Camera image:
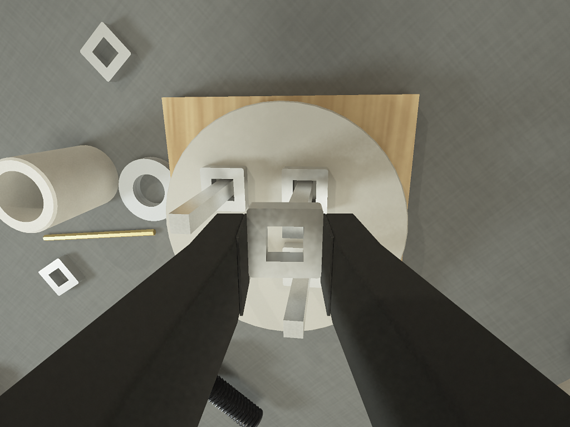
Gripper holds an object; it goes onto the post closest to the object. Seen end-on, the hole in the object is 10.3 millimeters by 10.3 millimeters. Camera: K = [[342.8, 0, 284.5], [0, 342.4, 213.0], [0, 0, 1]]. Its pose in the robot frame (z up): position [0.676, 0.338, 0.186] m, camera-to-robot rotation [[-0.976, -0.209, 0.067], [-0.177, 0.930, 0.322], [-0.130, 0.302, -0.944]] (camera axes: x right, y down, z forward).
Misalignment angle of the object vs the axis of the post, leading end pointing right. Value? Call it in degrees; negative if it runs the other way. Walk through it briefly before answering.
Leading end at (285,235)
10 mm back along its center line: (284,249)
If it were straight, that would be at (280,249)
The difference has a component of 3.7 px right
At about 3.8 px/mm, that's 3.7 / 3.8 = 1.0 mm
Its tail end leans asin(1.0 / 10) = 6° that way, so its leading end points left
Answer: -6

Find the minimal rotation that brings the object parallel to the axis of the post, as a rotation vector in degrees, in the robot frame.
[-1, 6, 0]

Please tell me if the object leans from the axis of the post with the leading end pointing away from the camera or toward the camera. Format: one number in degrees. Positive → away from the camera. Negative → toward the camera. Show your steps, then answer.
If it were straight, the object would be seen about 23° from end-on
It's seen about 21° from end-on
Its tail end leans 23 - 21 = 2° toward the camera, so its leading end points away from the camera
Answer: +2

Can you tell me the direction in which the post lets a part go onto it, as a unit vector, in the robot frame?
[0.00, 0.00, -1.00]

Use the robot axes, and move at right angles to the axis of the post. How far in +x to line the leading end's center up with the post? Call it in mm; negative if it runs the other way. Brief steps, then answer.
Move right ≈ 1.5 mm, along [-0.99, 0.12, 0.00]
Move away from the camera ≈ 0.2 mm, along [0.12, 0.99, 0.00]
x: 1.5 × -0.99 + 0.2 × 0.12 = -1.5 mm
Answer: -1.5

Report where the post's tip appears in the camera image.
(293,228)

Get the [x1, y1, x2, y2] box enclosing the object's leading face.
[249, 201, 321, 267]

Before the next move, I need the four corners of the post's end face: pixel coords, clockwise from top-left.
(282,217), (304,218), (303,238), (282,238)

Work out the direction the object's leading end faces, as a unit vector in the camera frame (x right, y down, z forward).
[0.02, -0.30, 0.95]

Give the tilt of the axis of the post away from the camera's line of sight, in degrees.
21°

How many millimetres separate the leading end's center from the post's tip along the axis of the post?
8.2 mm

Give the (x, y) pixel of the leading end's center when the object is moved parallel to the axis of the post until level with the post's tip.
(288,226)
